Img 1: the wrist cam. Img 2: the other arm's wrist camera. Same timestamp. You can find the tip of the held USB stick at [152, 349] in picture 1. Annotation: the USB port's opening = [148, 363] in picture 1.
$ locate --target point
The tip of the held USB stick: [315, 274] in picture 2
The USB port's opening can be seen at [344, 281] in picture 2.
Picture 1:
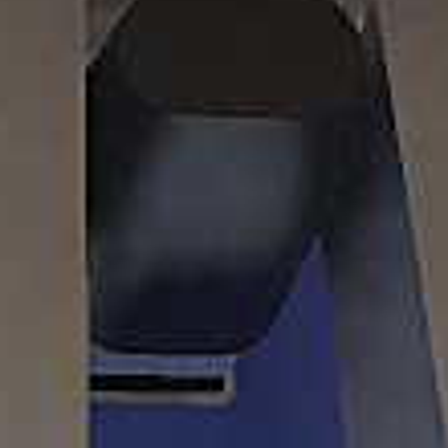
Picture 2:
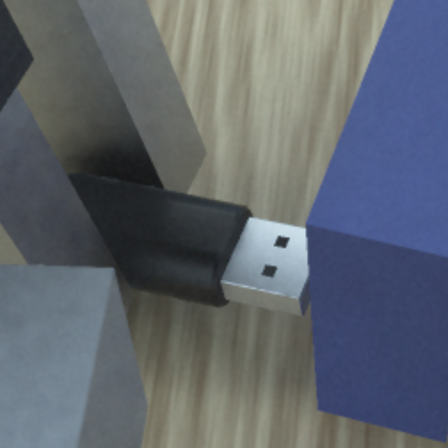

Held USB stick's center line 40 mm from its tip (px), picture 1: [227, 92]
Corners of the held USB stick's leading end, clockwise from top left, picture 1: [77, 320], [226, 324], [229, 378], [77, 374]
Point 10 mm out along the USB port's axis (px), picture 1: [159, 327]
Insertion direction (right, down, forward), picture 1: [-0.01, 0.40, 0.91]
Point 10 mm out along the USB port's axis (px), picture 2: [276, 265]
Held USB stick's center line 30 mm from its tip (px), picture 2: [121, 233]
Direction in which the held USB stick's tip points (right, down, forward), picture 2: [0.96, 0.22, -0.19]
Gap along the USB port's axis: 4.1 mm
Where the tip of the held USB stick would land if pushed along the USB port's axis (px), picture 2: [344, 281]
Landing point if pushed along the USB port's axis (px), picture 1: [148, 363]
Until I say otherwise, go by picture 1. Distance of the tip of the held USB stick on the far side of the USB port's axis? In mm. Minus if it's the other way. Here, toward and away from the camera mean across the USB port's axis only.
0.0
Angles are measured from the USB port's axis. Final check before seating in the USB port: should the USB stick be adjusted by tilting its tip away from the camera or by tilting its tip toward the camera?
It should be adjusted by tilting its tip 4° away from the camera.
